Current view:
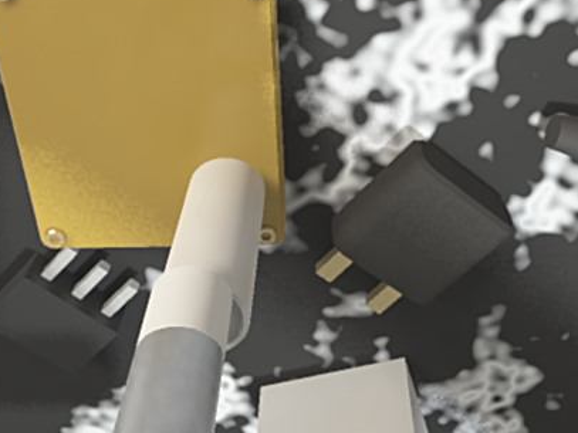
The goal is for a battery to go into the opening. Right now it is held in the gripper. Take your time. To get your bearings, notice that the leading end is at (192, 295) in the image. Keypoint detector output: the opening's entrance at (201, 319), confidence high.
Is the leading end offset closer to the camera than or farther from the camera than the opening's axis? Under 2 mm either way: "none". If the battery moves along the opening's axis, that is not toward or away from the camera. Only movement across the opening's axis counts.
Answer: closer
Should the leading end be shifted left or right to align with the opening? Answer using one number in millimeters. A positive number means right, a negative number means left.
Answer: 3.2
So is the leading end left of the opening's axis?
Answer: yes
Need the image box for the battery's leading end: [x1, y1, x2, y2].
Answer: [152, 265, 232, 323]
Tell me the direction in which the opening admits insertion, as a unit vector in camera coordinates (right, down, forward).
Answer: [-0.01, -0.46, 0.89]
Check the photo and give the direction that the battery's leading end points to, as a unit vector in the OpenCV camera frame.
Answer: [-0.02, -0.48, 0.88]
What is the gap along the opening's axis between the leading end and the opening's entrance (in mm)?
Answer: 1.6
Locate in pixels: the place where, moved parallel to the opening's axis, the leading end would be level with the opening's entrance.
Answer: (193, 290)
